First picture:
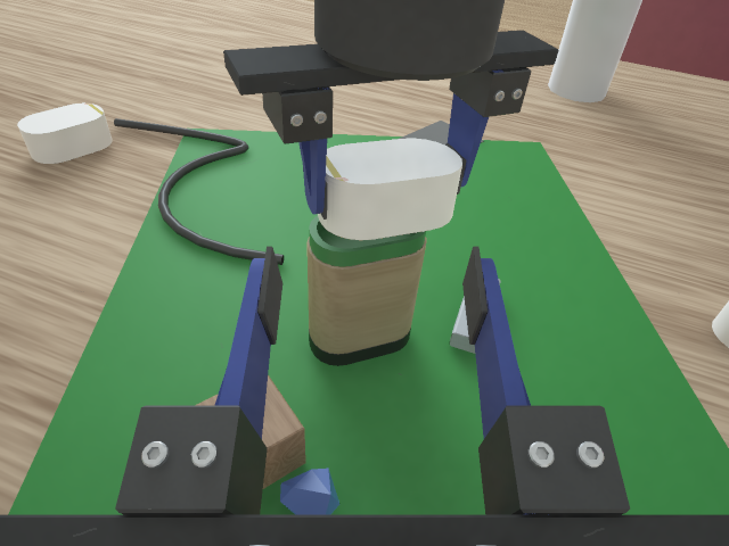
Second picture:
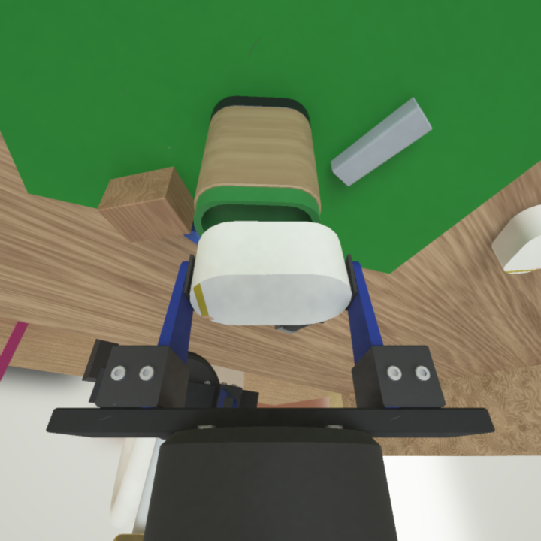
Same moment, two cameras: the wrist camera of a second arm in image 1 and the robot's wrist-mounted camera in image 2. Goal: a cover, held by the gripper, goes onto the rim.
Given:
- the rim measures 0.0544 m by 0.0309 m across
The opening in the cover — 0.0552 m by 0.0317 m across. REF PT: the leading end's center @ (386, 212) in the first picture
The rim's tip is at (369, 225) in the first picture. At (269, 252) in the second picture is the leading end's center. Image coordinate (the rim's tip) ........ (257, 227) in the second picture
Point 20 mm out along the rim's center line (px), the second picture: (256, 266)
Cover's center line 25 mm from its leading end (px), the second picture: (271, 302)
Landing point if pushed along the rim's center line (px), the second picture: (269, 235)
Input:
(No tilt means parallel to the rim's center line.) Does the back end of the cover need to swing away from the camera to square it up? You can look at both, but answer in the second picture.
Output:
Yes
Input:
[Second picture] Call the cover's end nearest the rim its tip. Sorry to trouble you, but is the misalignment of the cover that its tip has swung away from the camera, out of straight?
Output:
Yes
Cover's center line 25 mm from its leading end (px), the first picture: (391, 160)
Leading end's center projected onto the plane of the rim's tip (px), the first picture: (384, 229)
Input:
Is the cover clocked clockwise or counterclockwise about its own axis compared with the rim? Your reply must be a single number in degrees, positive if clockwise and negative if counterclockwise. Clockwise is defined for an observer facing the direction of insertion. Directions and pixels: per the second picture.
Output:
0
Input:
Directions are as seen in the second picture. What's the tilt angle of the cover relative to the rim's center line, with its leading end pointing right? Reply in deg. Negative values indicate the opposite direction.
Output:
-1
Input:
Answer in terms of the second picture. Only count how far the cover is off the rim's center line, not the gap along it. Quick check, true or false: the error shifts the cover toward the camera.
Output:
False
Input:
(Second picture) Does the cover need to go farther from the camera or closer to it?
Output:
Closer to the camera, by 5.0 mm.
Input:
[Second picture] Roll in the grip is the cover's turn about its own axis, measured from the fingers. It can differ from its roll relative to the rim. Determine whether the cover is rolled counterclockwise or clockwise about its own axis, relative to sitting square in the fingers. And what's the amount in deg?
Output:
Clockwise, 2°
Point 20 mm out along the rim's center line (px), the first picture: (372, 187)
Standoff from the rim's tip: 0.94 cm
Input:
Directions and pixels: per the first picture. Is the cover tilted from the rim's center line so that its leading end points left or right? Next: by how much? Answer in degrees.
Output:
Right, 1°
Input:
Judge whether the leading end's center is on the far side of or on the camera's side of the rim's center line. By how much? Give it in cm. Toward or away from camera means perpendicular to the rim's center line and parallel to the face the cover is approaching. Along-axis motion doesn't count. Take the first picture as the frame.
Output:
Camera's side, 0.22 cm
